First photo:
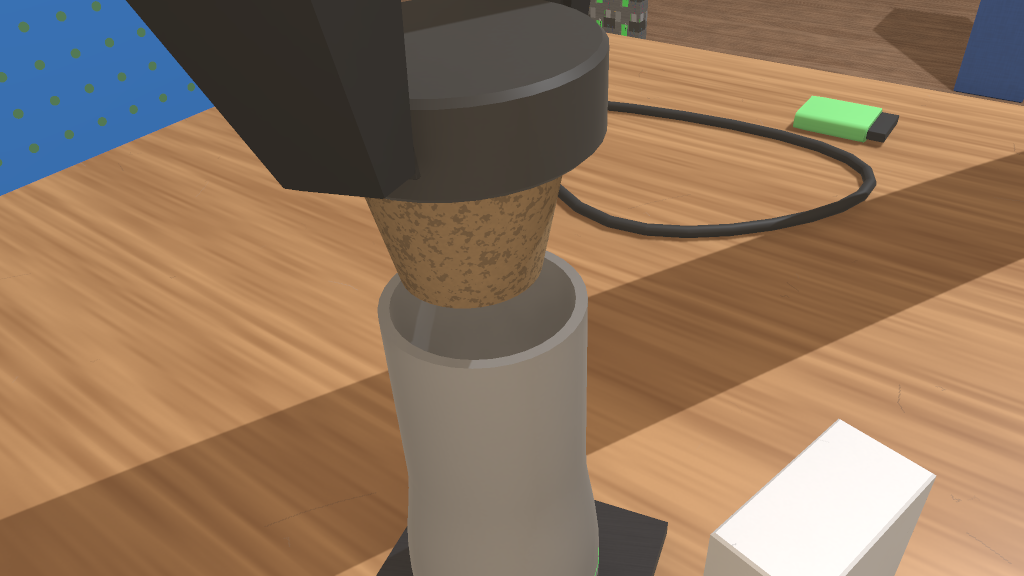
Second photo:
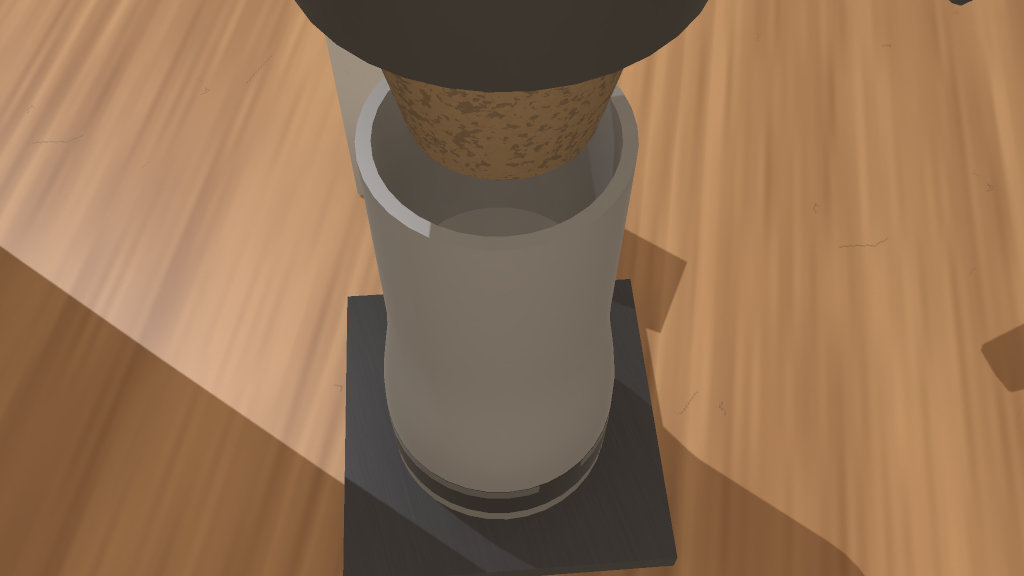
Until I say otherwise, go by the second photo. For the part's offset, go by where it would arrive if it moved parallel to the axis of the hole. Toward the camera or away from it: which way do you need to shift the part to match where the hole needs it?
Away
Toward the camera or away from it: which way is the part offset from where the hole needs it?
Toward
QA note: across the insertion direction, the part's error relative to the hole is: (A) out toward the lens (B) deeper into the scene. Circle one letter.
A
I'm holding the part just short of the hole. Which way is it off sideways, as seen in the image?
Right.
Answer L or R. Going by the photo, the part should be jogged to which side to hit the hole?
L
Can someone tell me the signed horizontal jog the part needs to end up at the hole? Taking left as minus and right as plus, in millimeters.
-0.7 mm
